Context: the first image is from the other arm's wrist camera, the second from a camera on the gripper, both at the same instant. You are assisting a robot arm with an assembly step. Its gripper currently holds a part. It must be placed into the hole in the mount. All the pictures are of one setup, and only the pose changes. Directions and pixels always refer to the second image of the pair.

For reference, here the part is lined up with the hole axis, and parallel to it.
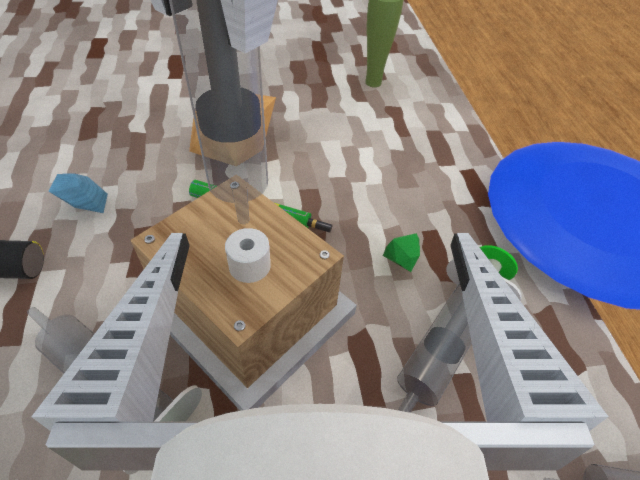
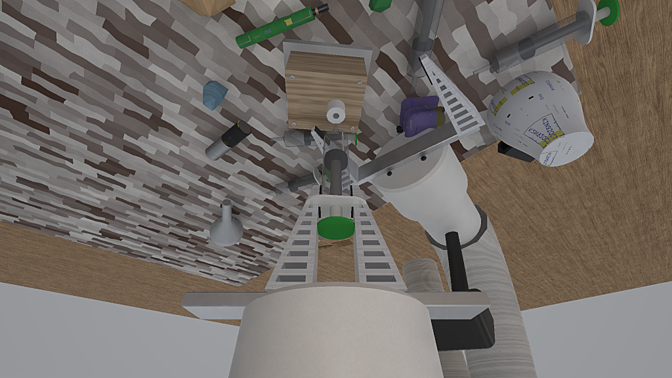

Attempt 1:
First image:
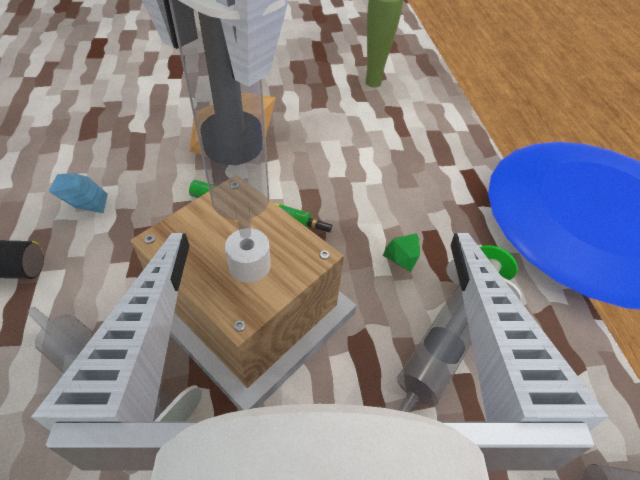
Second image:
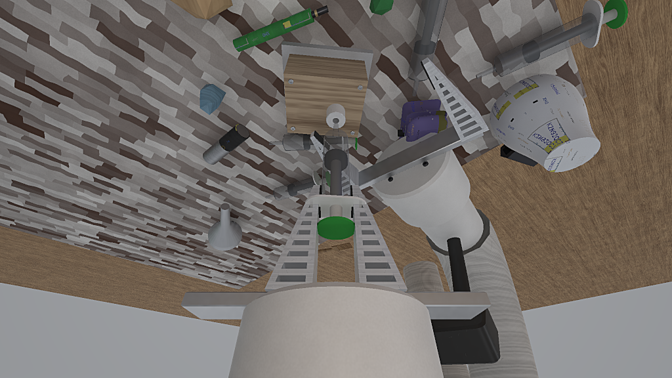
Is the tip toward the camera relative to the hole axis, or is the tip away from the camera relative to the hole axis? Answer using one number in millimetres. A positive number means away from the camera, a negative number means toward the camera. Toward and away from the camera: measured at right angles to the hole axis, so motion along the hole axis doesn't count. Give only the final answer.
0.1
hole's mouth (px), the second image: (335, 120)

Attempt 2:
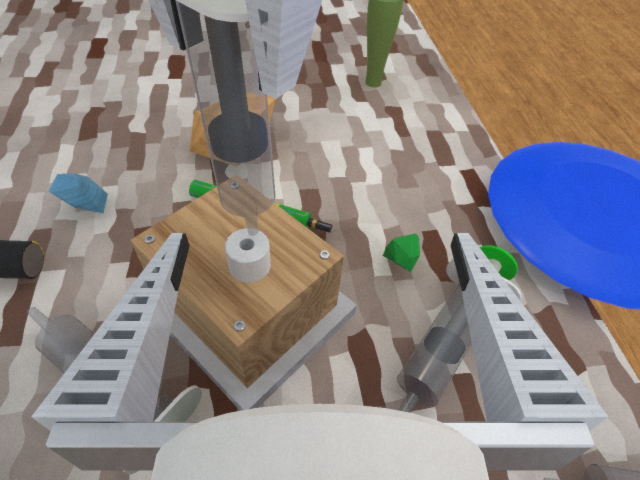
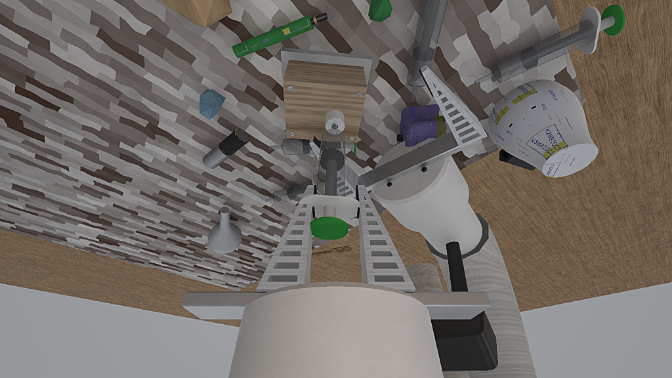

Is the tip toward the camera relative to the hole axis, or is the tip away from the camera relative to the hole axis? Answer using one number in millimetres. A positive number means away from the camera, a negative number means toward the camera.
-4.2
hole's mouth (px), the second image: (334, 126)
